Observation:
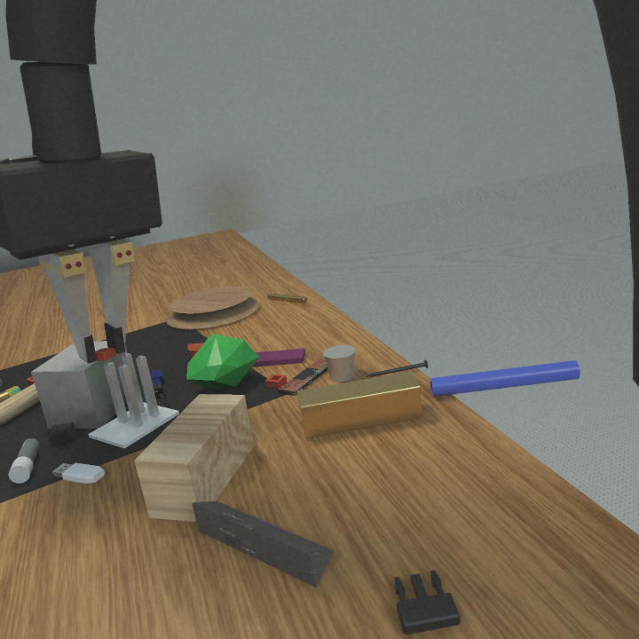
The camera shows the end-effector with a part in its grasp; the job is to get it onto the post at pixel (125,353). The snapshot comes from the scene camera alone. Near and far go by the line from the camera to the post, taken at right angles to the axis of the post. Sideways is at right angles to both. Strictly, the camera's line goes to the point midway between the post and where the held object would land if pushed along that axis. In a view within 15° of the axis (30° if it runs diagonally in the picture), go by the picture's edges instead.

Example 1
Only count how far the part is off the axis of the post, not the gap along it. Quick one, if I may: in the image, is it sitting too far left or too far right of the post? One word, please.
left
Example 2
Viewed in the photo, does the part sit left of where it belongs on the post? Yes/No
Yes
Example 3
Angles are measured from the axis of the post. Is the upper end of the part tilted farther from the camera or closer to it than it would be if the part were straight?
farther
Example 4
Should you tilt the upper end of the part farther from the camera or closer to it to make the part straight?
closer
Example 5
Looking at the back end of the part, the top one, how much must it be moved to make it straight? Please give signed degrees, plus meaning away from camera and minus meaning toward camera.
-6°
